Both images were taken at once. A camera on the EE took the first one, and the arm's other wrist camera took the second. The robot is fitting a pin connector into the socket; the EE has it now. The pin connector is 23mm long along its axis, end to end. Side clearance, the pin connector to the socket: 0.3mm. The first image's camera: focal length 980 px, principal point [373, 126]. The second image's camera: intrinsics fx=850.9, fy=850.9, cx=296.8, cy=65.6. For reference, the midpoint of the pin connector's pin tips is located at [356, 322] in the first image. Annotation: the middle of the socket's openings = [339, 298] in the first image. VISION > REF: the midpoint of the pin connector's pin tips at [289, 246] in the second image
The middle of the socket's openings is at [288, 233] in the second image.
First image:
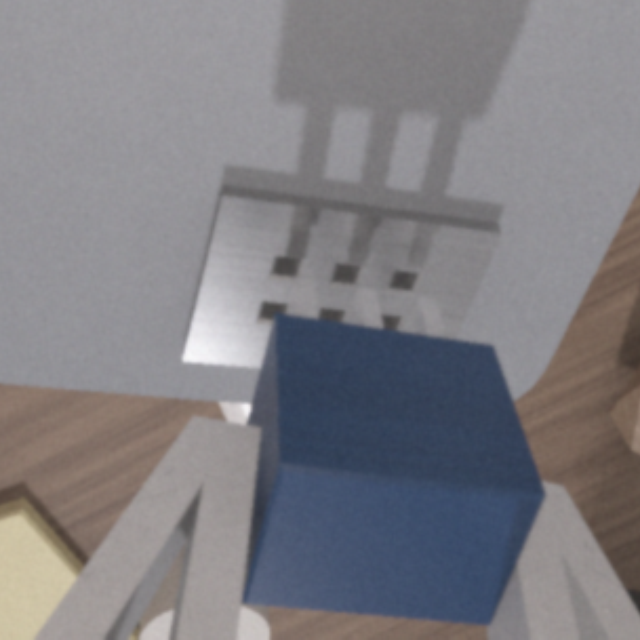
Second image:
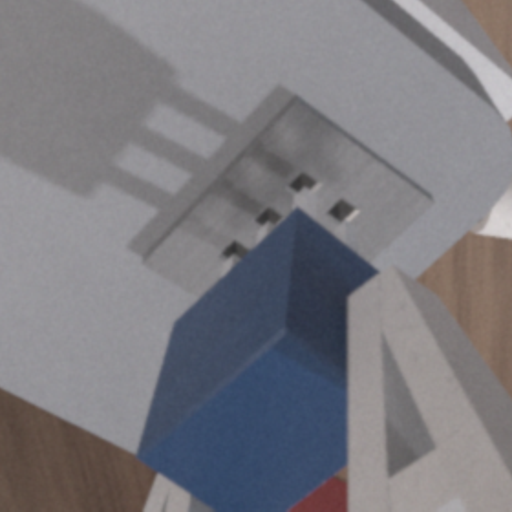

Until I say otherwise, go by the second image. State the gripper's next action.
Swing the pin connector's back end 8.3° to the right and 4.0° further from the camera, pivoting on its tip. Move the pin connector 1.3 mm further from the camera. Then guide it straight in.
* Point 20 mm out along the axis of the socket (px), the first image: [368, 504]
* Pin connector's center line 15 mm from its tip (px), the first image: [377, 454]
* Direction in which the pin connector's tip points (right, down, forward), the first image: [-0.11, -0.41, 0.90]
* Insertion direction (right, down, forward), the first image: [-0.13, -0.55, 0.82]
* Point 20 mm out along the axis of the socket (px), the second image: [310, 390]
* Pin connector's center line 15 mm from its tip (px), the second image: [277, 358]
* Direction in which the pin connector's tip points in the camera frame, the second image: [0.06, -0.39, 0.92]
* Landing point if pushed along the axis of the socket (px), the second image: [286, 222]
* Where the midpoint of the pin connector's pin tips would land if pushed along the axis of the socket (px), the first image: [351, 291]
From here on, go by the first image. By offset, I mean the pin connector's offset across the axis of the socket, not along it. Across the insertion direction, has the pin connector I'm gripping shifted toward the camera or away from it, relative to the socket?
It has shifted toward the camera.
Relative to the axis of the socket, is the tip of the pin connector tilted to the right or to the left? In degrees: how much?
Right, 0.2°
